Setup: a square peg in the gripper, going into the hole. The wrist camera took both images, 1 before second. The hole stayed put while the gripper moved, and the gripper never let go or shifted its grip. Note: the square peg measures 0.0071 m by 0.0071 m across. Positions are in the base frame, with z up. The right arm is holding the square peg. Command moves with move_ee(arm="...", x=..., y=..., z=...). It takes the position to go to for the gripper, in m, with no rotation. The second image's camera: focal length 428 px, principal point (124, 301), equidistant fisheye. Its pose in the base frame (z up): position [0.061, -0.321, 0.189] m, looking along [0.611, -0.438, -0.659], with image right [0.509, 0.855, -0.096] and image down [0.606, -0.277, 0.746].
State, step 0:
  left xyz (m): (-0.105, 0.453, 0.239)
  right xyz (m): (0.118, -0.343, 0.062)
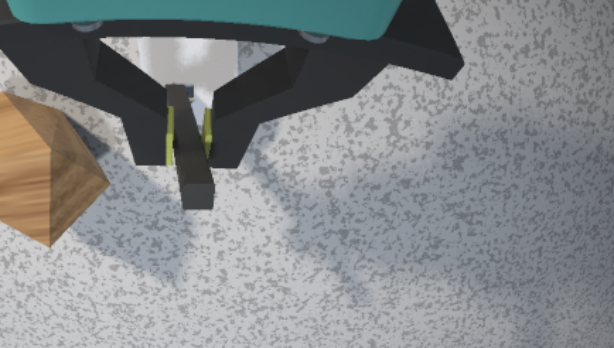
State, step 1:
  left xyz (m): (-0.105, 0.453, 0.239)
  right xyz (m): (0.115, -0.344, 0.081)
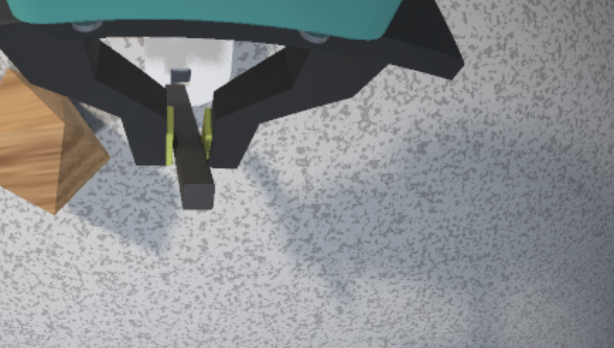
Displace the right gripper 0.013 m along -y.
move_ee(arm="right", x=0.115, y=-0.357, z=0.081)

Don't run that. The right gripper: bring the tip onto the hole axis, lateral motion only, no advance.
move_ee(arm="right", x=0.117, y=-0.342, z=0.081)
